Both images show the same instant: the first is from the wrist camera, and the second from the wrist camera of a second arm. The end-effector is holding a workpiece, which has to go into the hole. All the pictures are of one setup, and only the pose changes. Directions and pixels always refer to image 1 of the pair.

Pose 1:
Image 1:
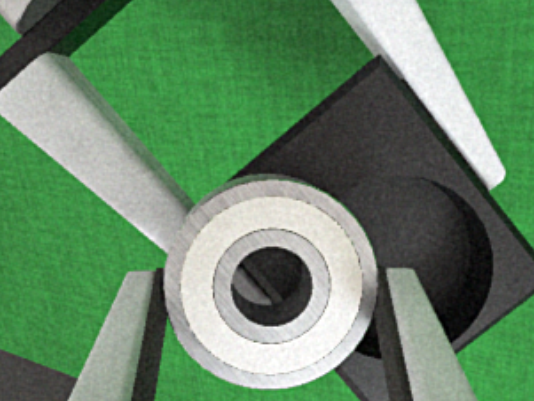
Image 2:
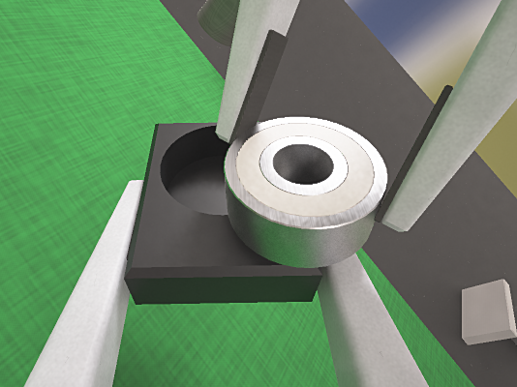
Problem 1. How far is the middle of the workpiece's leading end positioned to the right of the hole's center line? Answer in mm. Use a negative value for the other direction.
-30.4

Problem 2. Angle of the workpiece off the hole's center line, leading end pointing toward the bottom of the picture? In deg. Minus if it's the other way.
0

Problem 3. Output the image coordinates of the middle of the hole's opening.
(398, 270)

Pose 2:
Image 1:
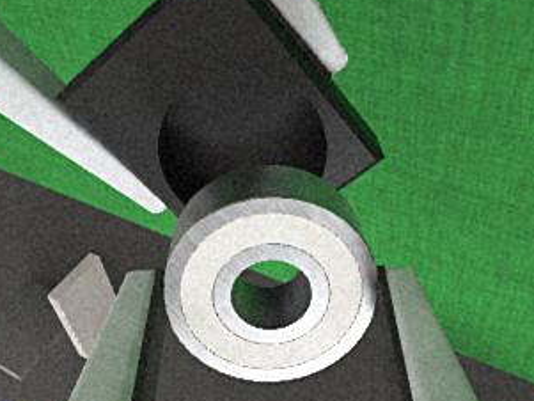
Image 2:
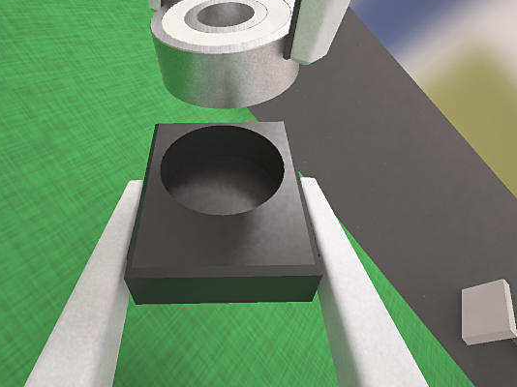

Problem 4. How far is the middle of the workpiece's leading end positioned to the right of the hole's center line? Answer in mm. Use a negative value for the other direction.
6.9

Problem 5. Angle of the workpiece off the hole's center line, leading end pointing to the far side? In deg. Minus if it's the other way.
4

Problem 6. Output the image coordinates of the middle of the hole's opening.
(242, 153)
